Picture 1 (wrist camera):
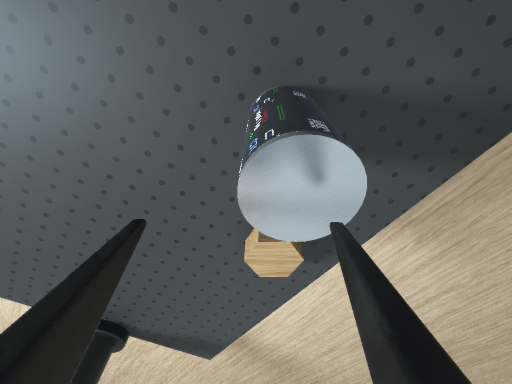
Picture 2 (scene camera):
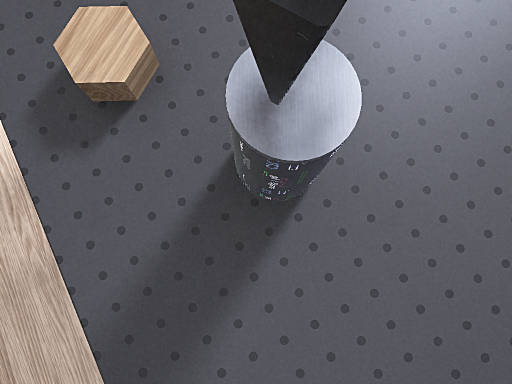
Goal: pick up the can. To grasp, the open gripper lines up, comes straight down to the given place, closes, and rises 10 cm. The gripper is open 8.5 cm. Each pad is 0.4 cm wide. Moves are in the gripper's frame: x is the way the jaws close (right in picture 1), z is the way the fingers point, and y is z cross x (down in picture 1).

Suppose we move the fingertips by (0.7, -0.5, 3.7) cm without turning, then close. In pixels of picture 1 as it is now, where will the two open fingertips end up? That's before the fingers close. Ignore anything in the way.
(182, 173) and (328, 175)

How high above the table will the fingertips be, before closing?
10.3 cm

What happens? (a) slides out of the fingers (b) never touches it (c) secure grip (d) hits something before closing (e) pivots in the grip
d
